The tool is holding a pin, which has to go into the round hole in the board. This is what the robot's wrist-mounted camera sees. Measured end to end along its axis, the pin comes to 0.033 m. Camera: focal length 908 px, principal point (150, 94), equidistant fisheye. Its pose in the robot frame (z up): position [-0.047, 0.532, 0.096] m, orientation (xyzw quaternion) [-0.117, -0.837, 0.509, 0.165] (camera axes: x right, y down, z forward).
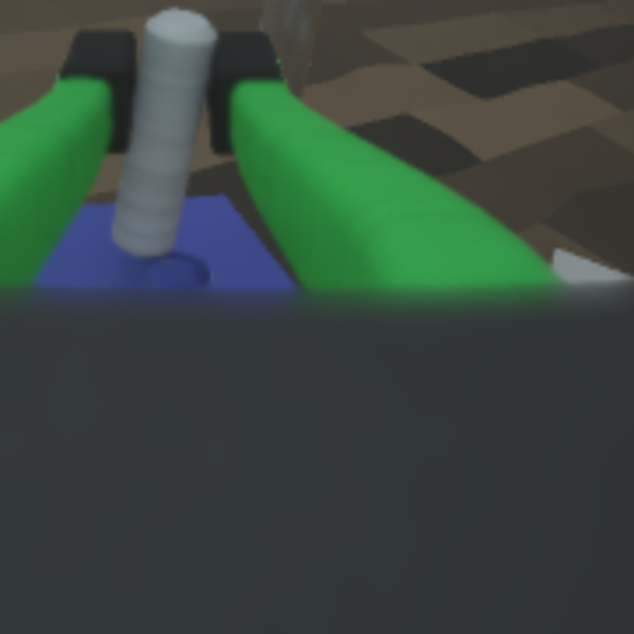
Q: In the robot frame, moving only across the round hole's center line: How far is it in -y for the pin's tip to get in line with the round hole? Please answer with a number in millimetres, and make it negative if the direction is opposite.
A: -3

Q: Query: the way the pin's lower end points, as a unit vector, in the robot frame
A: [0.00, 0.00, -1.00]

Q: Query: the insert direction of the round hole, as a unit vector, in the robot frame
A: [0.00, 0.00, -1.00]

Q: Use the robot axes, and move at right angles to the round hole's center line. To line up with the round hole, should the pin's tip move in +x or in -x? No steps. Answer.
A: -x

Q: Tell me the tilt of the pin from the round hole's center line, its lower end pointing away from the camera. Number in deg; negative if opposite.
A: 0

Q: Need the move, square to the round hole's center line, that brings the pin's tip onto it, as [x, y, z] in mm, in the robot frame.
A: [-5.1, 2.7, 0.0]

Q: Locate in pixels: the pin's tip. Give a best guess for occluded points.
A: (141, 245)

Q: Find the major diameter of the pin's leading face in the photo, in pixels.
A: 42 px

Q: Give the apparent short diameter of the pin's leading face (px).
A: 24 px

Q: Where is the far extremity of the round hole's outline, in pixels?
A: (182, 251)

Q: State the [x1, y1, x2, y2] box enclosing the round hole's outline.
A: [147, 250, 211, 289]

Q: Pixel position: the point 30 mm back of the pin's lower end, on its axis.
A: (179, 43)

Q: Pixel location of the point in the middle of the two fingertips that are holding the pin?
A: (171, 69)

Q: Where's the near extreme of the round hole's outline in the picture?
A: (176, 288)

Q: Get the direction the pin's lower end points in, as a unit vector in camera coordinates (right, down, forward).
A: [-0.16, 0.89, 0.43]

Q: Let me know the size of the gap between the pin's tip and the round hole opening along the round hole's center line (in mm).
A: 3 mm

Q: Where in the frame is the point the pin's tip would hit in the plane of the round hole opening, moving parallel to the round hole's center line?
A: (138, 261)
